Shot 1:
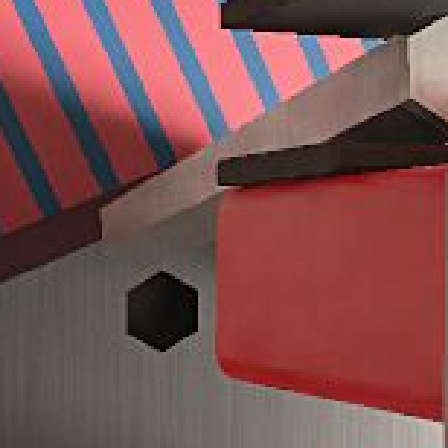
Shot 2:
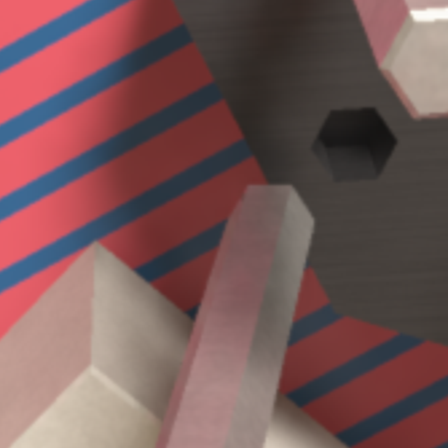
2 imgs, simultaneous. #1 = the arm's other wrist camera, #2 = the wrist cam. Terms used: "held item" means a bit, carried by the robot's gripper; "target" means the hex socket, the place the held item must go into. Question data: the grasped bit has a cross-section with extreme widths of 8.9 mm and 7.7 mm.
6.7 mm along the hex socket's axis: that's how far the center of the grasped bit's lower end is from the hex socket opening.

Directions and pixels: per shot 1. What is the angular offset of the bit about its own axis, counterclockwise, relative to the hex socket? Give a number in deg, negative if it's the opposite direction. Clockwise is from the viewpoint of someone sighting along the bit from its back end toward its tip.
-2

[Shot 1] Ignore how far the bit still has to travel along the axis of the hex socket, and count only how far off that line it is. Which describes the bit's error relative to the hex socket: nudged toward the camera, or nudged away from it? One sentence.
It's nudged toward the camera.

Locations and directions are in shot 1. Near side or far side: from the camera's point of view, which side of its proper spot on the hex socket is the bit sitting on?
Near side

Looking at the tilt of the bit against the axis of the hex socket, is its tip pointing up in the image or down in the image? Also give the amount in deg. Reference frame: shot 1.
down, 9 degrees

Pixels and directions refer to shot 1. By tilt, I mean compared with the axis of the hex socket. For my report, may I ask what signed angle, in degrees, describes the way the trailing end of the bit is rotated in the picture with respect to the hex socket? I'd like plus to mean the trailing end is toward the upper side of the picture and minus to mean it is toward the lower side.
+9°

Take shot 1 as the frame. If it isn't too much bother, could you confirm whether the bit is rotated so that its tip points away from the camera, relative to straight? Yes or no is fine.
Yes
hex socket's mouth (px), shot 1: (162, 311)
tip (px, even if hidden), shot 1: (135, 230)
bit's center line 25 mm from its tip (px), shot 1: (200, 198)
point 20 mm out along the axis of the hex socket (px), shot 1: (214, 330)
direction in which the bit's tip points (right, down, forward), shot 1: [-0.38, 0.12, 0.92]
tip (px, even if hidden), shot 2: (271, 218)
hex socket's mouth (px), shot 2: (354, 144)
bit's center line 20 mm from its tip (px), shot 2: (249, 301)
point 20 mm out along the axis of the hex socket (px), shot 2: (375, 216)
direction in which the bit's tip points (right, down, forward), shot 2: [0.13, -0.30, 0.95]
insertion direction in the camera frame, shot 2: [-0.05, -0.28, 0.96]
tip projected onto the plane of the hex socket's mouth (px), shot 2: (267, 194)
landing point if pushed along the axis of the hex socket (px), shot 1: (120, 227)

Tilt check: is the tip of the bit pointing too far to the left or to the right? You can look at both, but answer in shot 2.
right

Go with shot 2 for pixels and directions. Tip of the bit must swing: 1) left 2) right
1
